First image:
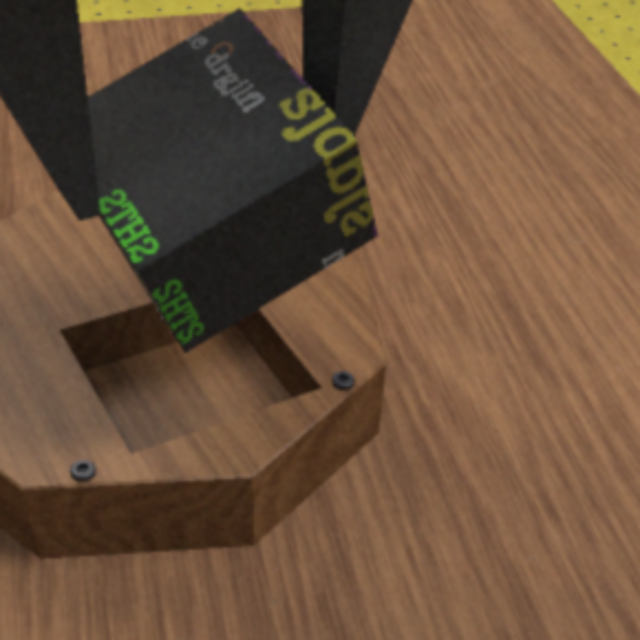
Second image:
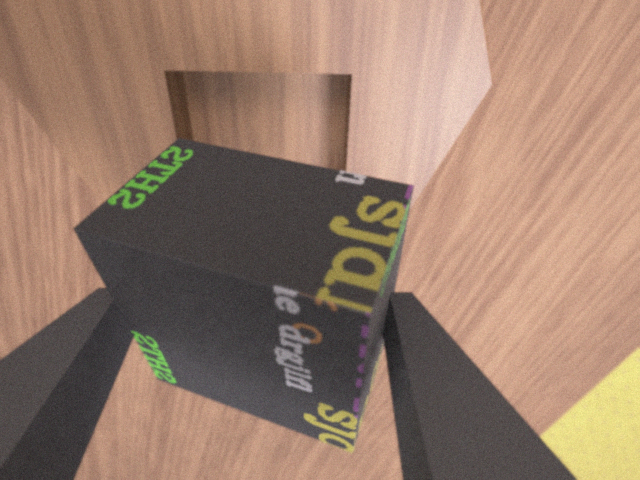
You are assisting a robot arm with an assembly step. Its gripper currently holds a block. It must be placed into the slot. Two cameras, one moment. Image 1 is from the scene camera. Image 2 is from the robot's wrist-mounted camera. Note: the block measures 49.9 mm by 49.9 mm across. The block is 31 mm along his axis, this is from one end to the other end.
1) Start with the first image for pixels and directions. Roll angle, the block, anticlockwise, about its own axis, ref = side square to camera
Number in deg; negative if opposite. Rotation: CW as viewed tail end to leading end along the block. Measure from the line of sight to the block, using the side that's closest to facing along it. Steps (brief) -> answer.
Across its leading end, its midline runs from [138, 280] to [322, 169]
Square to the camera, that would run from [132, 267] to [330, 182]
So it's rolled about 10° anticlockwise
Answer: 10
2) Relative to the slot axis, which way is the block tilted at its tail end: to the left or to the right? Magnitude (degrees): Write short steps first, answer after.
Leading end at [231, 224]
30 mm back along its center line: [192, 132]
If it were straight, that would be at [227, 102]
The difference has a component of 36.9 px to the left
At about 4.82 px/mm, that's 36.9 / 4.82 = 7.7 mm
Its tail end leans asin(7.7 / 30) = 15° that way, so its leading end points to the right
Answer: 15° left
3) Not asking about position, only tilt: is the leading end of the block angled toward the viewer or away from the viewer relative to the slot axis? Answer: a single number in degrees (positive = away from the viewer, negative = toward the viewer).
16
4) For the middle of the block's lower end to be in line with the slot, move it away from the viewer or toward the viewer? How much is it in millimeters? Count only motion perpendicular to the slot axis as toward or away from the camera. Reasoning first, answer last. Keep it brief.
The first image: leading end at [231, 224], slot at [187, 358]
The second image: leading end at [294, 248], slot at [263, 159]
Let g be the gap along the axis, d the offset away from the first image's camera, and s the offset to the right in the first image
s ≈ 12.3 mm
In the first image it looks 30.0 mm out along the axis: 0.76 g + 0.65 d - 0.02 s = 30.0
In the second image it looks 18.1 mm out along the axis: 0.43 g - 0.9 d + 0.09 s = 18.1
Solving: g = 39.7 mm, d = 0.1 mm
Answer: 0.1 mm toward
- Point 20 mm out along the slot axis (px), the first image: [182, 295]
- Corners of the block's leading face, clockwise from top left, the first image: [96, 213], [272, 108], [378, 237], [185, 354]
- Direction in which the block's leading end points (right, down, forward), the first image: [0.21, 0.44, 0.87]
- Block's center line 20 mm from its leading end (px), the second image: [256, 313]
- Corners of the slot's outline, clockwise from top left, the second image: [163, 70], [352, 74], [342, 230], [193, 227]
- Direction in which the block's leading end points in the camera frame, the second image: [0.34, -0.65, 0.68]
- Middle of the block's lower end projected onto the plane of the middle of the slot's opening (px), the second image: [300, 174]
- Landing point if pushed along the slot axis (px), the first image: [235, 355]
